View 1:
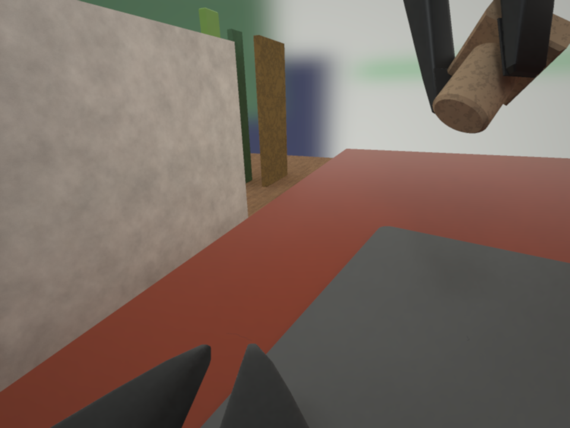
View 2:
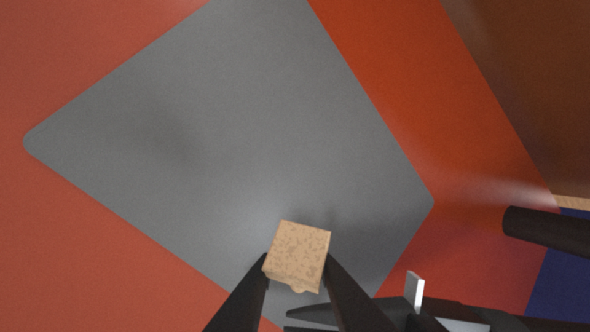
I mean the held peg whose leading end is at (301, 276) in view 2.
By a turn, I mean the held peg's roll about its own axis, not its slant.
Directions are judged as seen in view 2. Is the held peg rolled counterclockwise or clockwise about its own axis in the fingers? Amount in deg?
19° clockwise
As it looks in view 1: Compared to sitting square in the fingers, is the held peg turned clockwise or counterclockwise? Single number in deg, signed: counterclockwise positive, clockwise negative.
19
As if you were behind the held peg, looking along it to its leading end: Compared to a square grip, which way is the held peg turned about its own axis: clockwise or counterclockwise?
Clockwise
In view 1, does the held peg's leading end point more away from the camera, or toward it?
Toward
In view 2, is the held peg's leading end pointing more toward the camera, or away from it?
Away
